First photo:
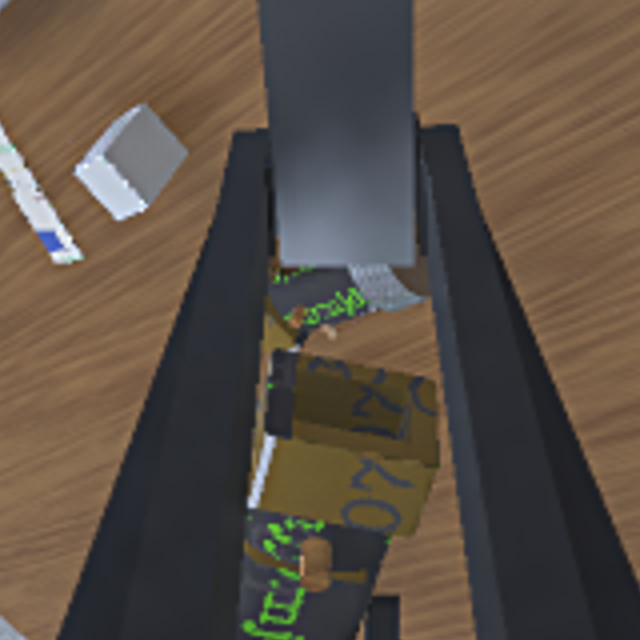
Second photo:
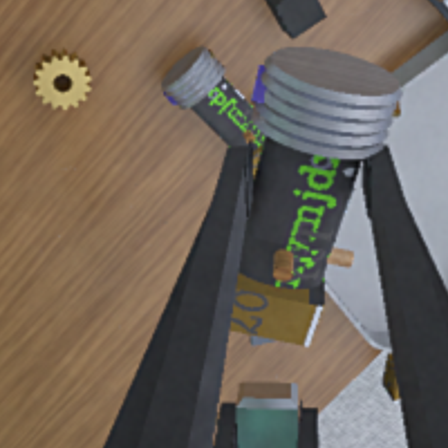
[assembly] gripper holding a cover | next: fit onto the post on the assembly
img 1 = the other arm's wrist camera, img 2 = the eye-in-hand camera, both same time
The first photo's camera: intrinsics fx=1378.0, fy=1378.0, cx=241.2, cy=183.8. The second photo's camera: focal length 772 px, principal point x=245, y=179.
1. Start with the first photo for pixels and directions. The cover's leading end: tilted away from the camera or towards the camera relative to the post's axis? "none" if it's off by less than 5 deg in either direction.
away
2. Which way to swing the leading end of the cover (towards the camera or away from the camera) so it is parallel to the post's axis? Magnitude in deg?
towards, 10 deg
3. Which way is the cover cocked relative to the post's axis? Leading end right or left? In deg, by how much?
right, 15 deg
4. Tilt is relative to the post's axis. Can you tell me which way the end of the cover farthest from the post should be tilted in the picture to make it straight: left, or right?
Right
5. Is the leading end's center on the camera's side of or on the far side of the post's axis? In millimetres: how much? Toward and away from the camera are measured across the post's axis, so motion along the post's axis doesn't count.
camera's side, 4.3 mm
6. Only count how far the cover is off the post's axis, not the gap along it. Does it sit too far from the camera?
No.
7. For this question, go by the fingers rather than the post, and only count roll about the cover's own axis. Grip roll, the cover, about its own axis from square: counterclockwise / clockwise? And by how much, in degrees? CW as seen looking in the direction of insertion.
clockwise, 1 deg
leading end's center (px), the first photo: x=353, y=404
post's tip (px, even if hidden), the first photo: x=349, y=245
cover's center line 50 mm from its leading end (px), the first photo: x=286, y=621
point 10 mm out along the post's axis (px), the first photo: x=351, y=295
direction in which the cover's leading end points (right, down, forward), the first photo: [0.18, -0.82, -0.54]
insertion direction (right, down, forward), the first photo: [-0.08, -0.73, -0.68]
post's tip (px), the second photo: x=267, y=390
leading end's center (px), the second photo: x=264, y=311
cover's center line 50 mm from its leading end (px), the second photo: x=308, y=160
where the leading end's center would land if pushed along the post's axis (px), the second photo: x=267, y=399
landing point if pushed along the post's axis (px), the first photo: x=347, y=268
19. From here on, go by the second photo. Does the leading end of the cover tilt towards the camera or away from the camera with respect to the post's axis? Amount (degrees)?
away, 12 deg
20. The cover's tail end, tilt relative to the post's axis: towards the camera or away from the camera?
towards
